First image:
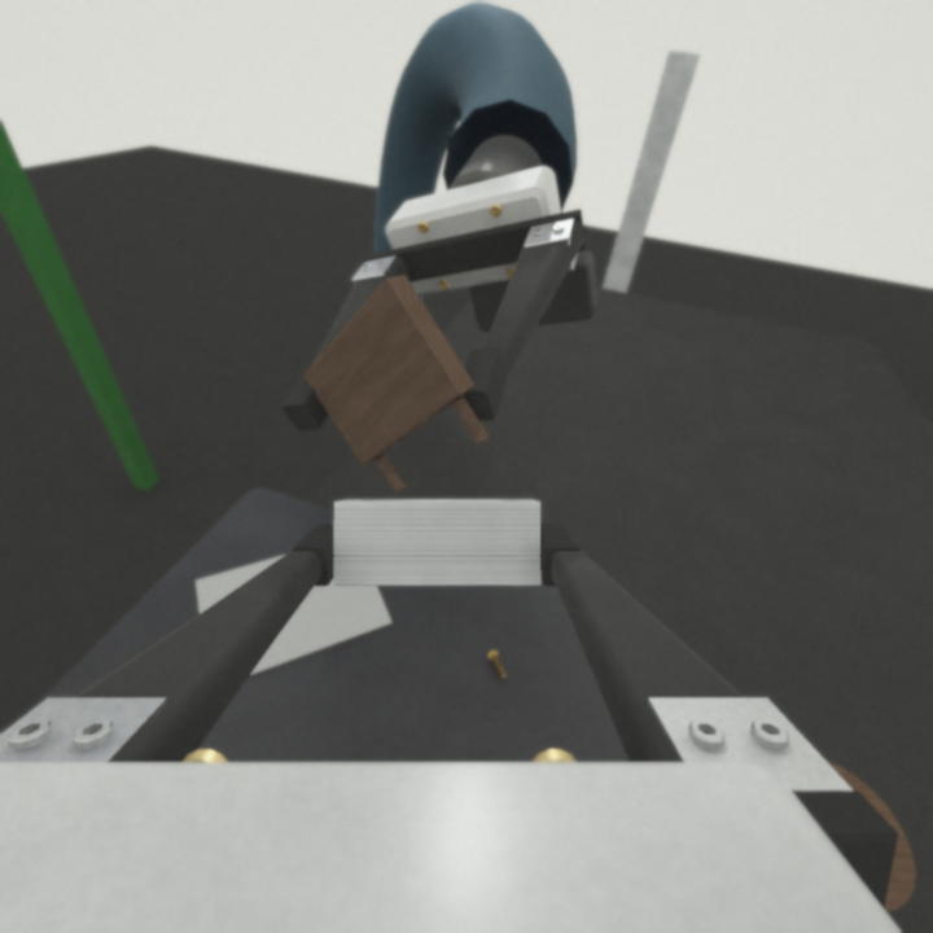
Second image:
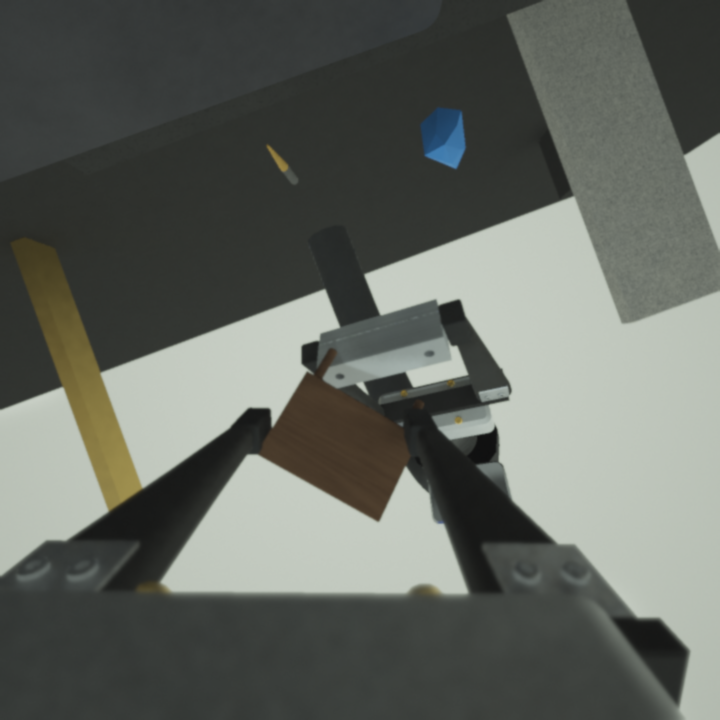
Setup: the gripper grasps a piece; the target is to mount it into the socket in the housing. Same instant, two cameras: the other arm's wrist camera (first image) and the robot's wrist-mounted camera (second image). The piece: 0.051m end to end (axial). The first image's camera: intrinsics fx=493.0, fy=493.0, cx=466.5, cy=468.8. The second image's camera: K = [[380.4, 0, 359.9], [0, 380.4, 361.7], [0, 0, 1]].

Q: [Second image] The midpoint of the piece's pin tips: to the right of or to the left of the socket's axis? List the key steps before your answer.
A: Leading end at [377, 375], socket at [382, 365]
Gap along the axis ≈ 9.9 mm
Pushed straight in, it lands at [377, 357]
Its miss has a component of 5.5 px to the left
Scale that way ≈ 2.26 px/mm
Offset = 5.5 / 2.26 = 2.4 mm
Answer: Left
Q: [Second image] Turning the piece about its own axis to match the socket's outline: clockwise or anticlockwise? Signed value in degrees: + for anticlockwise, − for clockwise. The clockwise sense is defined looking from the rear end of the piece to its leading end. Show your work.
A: Across its leading end, its midline runs from [329, 347] to [424, 403]
Matched to the socket, that would run from [336, 363] to [426, 390]
So it's rolled about 42° clockwise
Answer: 42
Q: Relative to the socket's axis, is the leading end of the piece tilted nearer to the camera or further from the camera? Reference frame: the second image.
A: Nearer
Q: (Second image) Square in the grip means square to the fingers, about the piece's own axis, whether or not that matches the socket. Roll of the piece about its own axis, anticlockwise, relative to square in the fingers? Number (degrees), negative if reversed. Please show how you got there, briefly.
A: Across its leading end, its midline runs from [329, 347] to [424, 403]
Square in the fingers, that would run from [329, 351] to [428, 401]
So it's rolled about 14° clockwise
Answer: -14
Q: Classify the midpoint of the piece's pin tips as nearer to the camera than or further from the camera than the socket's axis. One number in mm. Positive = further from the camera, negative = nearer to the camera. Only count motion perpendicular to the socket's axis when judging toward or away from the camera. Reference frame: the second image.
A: -5.6
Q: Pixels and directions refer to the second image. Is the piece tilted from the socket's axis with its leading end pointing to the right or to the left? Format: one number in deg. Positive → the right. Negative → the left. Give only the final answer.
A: 29
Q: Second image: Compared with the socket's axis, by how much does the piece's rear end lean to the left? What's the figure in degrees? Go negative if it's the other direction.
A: 29
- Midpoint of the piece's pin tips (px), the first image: [438, 468]
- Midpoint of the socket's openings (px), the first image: [438, 500]
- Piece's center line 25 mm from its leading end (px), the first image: [395, 400]
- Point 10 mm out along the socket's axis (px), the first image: [438, 467]
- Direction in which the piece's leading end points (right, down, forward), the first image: [0.54, 0.84, 0.07]
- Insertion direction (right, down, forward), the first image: [0.00, 1.00, -0.02]
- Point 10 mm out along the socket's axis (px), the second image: [383, 383]
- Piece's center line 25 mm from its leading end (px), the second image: [349, 428]
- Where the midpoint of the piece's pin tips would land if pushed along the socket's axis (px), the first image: [438, 499]
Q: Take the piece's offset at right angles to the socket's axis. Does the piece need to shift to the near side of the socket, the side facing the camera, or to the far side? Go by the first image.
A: near
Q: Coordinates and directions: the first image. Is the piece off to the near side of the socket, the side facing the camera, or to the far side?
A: far
